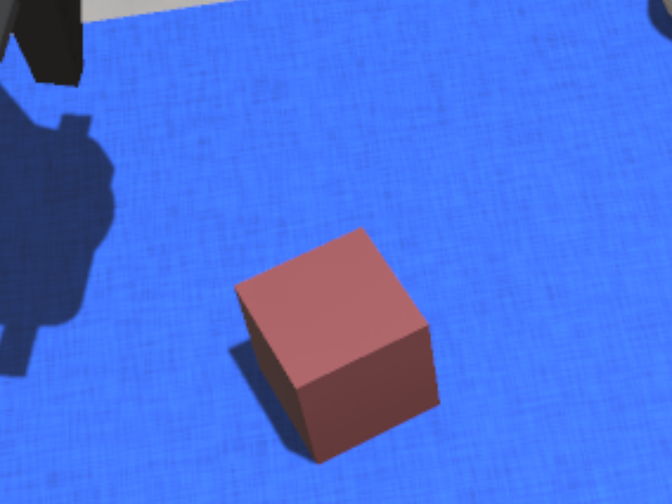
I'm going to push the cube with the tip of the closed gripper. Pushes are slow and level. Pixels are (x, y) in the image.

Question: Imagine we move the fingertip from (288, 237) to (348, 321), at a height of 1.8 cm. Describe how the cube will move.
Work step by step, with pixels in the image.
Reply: In the image, it goes mostly down.
The center of mass is at (339, 346). Projected to the push's height, it's at (342, 358).
The push's line passes right of the center of mass.
Pushing down, right of the center of mass, turns it clockwise.
Answer: It slides, and turns clockwise by about 30° (seen from above).
